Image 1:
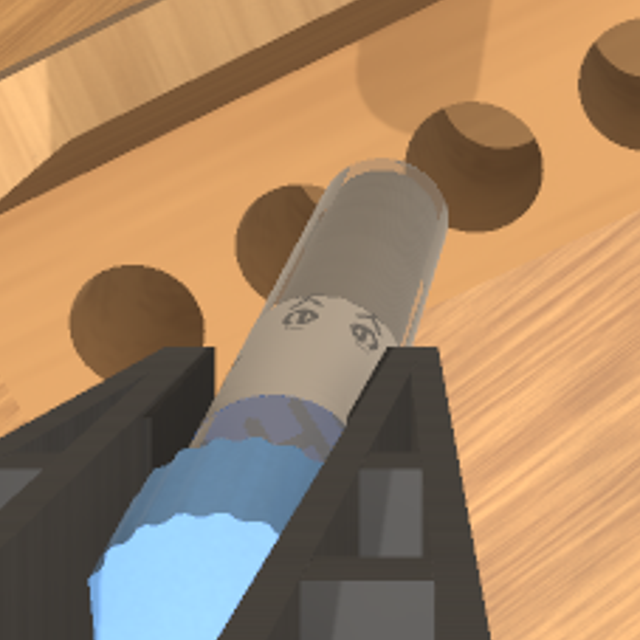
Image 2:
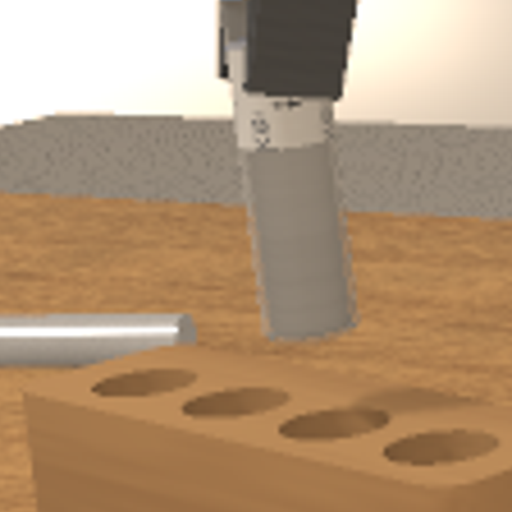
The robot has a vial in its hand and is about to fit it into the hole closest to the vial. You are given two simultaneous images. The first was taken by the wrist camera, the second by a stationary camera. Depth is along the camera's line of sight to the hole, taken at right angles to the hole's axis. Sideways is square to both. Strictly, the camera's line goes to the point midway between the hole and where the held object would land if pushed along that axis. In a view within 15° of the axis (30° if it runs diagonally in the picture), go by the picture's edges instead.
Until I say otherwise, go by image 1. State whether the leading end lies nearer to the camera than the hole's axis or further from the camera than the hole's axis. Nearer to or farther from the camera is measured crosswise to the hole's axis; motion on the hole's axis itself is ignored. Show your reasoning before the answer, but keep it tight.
Image 1: leading end at [385, 215], hole at [474, 167]
Image 2: leading end at [311, 332], hole at [334, 423]
Let g be the gap along the axis, d the offset away from image 1's camera, and s the offset to the right in image 1
s ≈ -8.9 mm
In image 1 it looks 9.4 mm out along the axis: 0.41 g + 0.91 d + 0.05 s = 9.4
In image 2 it looks 17.0 mm out along the axis: 0.96 g + 0.05 d - 0.27 s = 17.0
Solving: g = 15.0 mm, d = 4.1 mm
=> further
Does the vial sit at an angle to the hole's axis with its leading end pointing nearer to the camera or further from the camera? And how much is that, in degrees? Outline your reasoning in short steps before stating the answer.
If it were straight, the vial would be seen about 27° from end-on
It's seen about 28° from end-on
Its tail end leans 28 - 27 = 1° further from the camera, so its leading end points nearer to the camera
=> nearer, 1 degree
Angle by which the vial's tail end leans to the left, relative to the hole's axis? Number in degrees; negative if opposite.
-1
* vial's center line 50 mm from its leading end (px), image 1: [287, 452]
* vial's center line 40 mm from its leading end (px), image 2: [284, 116]
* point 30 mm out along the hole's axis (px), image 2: [318, 261]
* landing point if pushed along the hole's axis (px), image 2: [319, 411]
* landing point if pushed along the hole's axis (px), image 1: [406, 170]
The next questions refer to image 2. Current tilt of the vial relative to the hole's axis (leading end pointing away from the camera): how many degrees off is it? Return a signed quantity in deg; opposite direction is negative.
1
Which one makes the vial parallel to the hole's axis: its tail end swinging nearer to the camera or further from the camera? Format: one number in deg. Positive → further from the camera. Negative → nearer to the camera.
1
